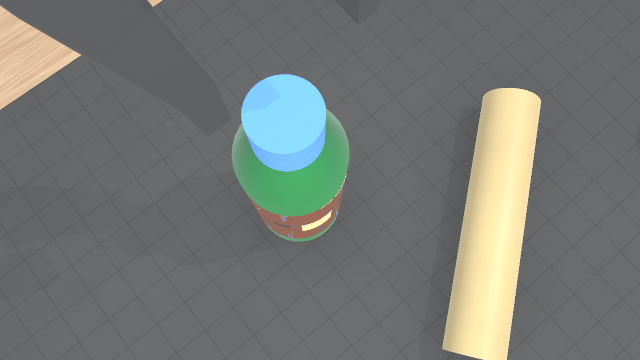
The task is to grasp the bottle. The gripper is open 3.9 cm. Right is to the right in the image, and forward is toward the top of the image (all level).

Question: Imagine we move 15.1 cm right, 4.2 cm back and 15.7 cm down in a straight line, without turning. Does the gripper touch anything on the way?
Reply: No.
